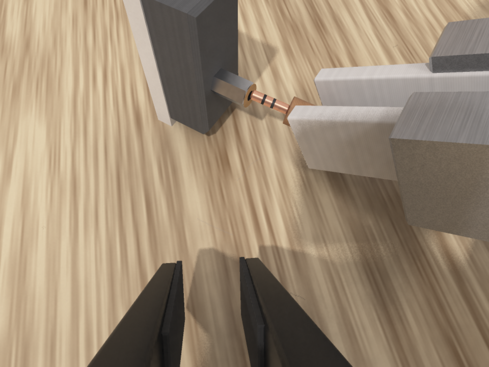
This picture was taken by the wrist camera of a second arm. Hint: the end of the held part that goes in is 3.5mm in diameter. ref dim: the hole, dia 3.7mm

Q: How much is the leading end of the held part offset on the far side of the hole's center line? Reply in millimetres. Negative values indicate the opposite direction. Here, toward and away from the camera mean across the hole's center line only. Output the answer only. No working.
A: -1
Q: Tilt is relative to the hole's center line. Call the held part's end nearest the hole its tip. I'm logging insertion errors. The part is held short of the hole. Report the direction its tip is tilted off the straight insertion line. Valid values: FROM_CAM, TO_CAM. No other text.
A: TO_CAM
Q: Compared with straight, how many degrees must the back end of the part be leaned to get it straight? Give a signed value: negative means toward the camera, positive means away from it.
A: -17°
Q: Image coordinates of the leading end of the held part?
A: (251, 94)
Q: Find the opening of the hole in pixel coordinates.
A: (250, 95)
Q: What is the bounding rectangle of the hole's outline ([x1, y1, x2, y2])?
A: [247, 90, 252, 100]
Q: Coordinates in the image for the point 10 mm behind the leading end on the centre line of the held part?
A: (277, 105)
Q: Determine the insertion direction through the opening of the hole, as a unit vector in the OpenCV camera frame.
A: [-0.86, -0.45, 0.24]
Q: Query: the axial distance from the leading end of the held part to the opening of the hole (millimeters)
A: 1
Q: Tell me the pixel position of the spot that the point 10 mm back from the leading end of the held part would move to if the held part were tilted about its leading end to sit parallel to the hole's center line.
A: (276, 105)
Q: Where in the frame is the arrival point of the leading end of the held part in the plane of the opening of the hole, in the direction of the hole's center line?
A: (250, 93)
